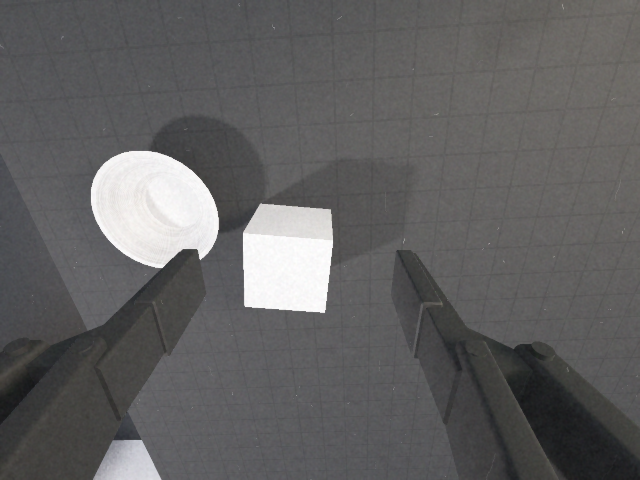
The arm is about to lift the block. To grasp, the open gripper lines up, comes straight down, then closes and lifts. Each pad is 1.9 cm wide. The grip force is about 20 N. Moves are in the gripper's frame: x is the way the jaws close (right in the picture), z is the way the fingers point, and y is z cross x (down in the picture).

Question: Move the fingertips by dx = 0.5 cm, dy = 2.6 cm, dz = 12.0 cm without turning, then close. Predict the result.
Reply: A finger hits the block on the way in.

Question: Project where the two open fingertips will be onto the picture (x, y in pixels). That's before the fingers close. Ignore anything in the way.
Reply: (268, 222) and (364, 222)
